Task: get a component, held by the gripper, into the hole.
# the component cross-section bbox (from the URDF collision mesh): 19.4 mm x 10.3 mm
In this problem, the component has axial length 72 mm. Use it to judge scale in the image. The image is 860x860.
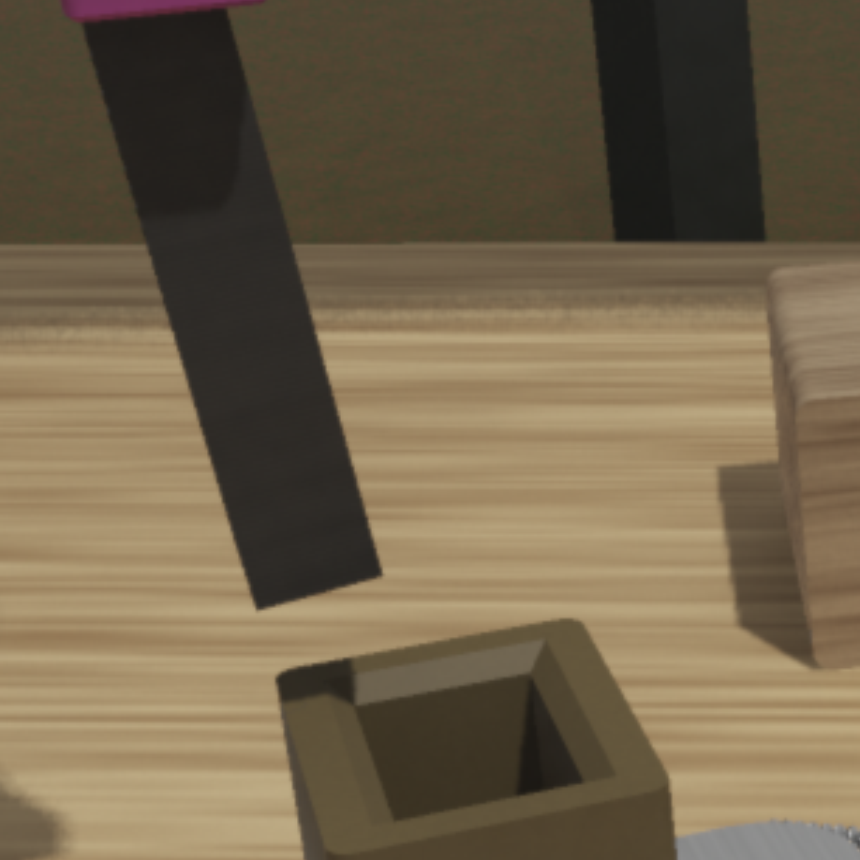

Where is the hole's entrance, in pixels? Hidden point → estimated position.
(464, 726)
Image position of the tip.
(307, 560)
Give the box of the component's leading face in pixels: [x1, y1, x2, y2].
[235, 513, 383, 612]
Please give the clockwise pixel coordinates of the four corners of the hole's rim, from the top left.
(350, 685), (527, 652), (586, 770), (394, 809)
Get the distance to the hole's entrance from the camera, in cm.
23.4 cm
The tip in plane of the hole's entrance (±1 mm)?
No
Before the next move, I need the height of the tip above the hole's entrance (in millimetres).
10.4
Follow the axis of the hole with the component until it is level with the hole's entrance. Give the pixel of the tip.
(324, 671)
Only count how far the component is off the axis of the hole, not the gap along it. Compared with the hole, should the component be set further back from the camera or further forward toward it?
Further forward
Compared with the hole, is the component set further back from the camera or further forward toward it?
Further back
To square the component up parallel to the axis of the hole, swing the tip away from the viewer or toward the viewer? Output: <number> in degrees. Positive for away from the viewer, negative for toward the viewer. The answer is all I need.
4
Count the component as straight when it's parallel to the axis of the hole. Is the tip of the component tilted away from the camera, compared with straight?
No
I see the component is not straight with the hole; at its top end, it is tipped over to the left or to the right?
It is tipped to the left.
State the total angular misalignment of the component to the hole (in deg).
8
